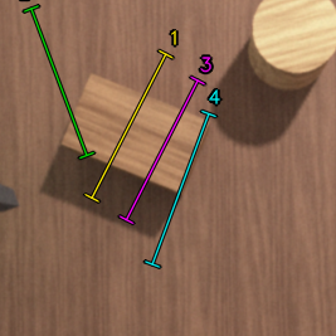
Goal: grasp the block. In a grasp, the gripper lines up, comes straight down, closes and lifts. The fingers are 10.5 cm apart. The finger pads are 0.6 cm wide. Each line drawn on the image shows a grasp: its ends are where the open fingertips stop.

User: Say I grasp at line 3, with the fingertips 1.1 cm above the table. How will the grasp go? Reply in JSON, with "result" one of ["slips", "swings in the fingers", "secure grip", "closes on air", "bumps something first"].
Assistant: {"result": "secure grip"}
